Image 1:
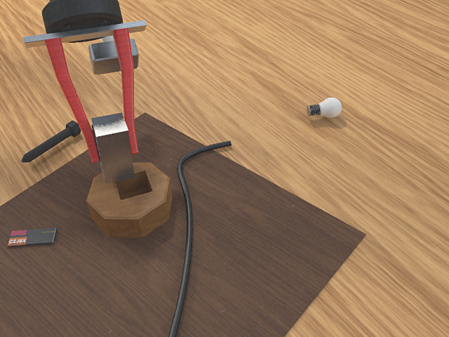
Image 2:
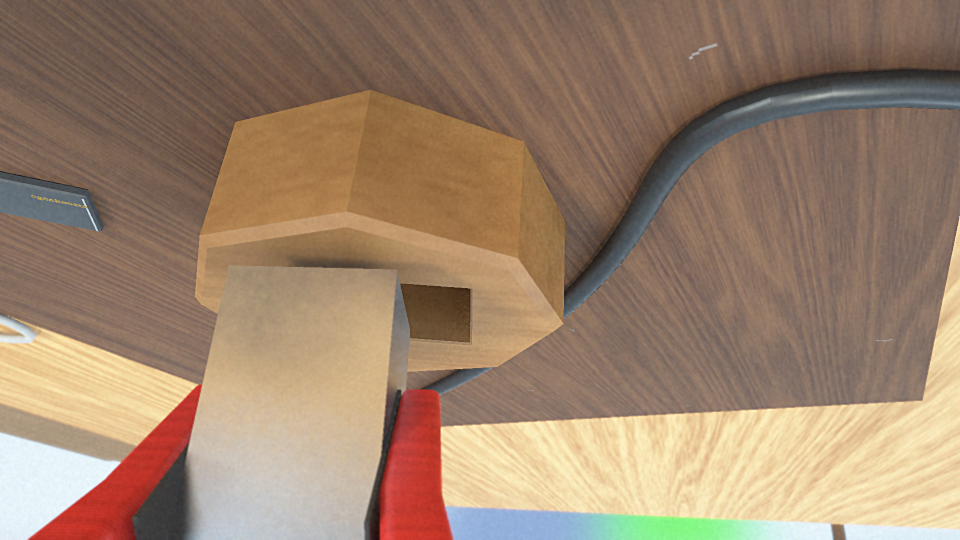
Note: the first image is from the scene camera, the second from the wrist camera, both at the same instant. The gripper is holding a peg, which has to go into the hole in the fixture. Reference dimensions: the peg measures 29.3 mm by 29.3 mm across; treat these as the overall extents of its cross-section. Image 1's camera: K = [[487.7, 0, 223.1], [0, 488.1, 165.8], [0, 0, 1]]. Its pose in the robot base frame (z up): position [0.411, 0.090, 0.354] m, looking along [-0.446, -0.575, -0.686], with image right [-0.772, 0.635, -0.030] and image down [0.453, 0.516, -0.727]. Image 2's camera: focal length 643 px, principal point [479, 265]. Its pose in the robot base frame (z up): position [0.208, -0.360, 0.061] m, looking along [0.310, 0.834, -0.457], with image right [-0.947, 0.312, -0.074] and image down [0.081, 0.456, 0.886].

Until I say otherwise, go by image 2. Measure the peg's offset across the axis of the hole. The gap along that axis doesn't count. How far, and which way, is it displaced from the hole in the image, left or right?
14.6 mm left

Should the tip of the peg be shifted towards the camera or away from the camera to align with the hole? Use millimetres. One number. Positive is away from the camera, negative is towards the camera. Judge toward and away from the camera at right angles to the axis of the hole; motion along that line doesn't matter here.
16.1

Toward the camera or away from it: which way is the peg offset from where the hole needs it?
Toward

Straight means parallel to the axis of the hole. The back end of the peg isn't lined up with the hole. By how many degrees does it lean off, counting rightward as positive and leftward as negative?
+3°

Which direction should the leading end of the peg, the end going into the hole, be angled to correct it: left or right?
right
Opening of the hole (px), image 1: [133, 184]
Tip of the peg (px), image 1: [117, 171]
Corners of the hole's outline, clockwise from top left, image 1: [114, 178], [144, 170], [152, 190], [120, 199]
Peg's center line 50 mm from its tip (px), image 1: [110, 132]
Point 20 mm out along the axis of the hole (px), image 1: [129, 170]
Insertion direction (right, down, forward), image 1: [0.03, 0.73, 0.69]
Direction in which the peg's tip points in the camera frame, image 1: [-0.02, 0.74, 0.67]
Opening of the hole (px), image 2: [398, 314]
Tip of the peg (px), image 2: [329, 301]
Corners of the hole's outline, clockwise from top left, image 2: [312, 277], [470, 289], [469, 344], [340, 334]
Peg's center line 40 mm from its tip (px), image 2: [298, 521]
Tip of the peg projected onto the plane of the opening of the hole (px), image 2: [334, 273]
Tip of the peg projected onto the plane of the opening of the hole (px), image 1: [118, 175]

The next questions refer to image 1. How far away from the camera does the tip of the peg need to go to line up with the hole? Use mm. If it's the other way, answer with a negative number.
-18.1

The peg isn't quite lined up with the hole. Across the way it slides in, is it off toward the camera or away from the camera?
away
